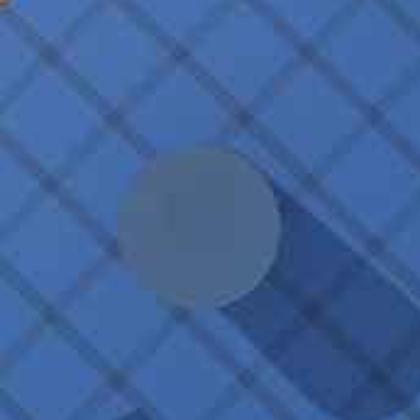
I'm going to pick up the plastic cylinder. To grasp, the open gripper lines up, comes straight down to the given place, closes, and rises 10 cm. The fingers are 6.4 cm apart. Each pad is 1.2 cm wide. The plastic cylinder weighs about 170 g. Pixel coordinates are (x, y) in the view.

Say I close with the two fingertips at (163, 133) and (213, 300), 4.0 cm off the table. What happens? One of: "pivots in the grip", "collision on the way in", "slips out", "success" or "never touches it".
success
